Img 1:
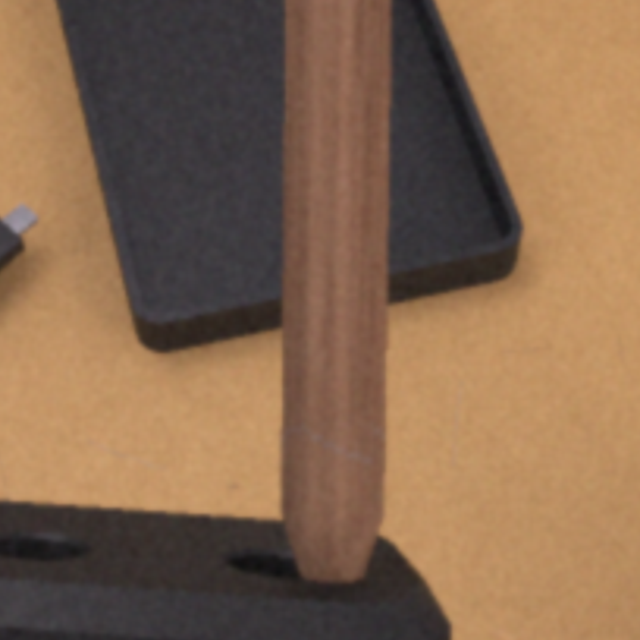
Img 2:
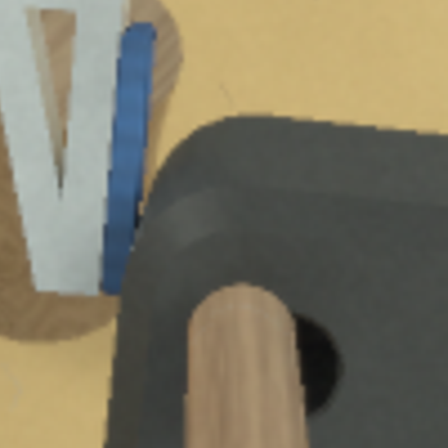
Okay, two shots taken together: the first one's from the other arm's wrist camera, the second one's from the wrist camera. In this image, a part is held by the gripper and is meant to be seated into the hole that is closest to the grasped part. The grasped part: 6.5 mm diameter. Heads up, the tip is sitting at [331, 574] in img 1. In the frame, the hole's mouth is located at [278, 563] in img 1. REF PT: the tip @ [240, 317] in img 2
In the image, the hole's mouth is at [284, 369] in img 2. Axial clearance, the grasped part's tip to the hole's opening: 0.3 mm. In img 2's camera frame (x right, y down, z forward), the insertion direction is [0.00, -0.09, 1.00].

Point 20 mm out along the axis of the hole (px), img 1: [302, 255]
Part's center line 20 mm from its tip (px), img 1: [335, 257]
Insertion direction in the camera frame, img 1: [-0.07, 1.00, 0.06]
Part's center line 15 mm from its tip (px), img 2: [244, 400]
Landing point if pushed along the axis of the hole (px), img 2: [240, 315]
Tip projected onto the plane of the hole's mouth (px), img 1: [331, 579]
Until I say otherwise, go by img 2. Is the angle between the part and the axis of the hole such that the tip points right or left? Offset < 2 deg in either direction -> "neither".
Left
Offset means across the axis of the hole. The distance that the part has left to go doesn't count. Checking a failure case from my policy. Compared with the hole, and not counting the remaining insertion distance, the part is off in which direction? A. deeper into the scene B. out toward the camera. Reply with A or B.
B
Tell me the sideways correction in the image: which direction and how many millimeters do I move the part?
Right, 3.1 mm
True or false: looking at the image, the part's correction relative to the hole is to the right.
True
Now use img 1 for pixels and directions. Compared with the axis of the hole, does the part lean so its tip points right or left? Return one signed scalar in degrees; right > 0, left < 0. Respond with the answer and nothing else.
4
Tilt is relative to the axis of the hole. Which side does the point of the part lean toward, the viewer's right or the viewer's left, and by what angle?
The viewer's right, 4°
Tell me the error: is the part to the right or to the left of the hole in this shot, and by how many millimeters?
To the right, 3.4 millimeters
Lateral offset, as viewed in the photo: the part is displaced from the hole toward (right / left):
Right
